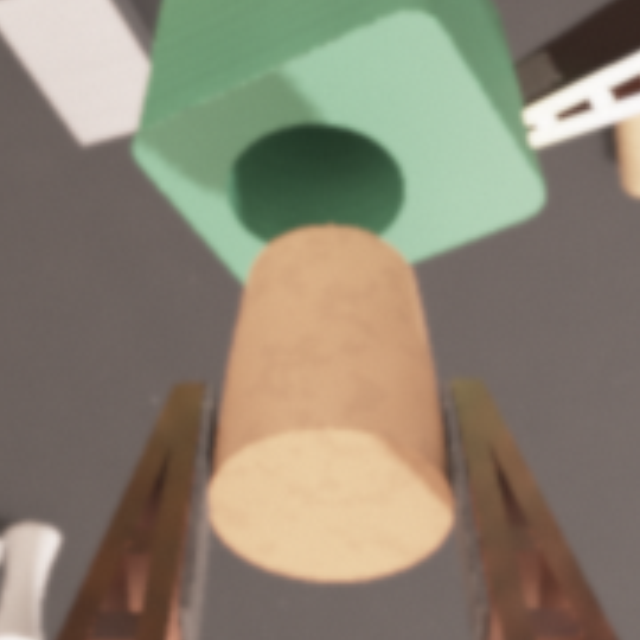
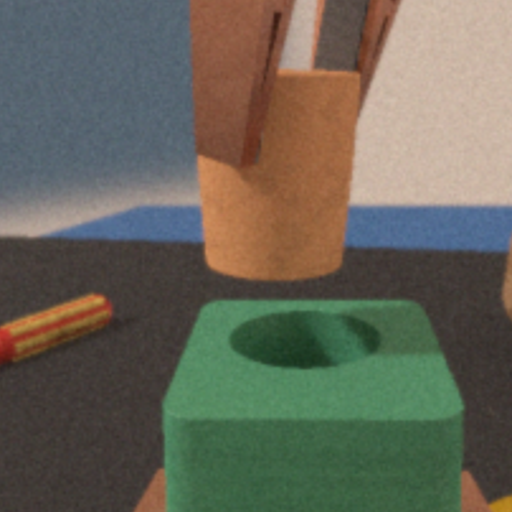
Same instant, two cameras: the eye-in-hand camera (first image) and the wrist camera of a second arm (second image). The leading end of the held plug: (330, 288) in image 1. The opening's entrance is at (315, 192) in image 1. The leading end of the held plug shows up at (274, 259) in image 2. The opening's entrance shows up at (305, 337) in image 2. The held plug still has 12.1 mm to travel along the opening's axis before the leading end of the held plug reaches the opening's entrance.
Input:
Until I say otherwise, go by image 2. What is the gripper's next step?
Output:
Shift the held plug 4.8 mm to the right and 0.8 mm toward the viewer. Then push it straight in.
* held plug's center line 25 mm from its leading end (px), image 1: (330, 473)
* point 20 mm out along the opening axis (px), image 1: (316, 314)
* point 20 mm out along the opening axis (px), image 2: (304, 210)
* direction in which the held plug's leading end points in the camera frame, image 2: [-0.02, 0.99, 0.13]
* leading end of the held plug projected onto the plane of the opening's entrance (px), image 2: (274, 335)
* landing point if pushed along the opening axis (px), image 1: (329, 216)

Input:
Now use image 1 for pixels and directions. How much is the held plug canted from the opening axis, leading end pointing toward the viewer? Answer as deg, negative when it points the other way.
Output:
-1
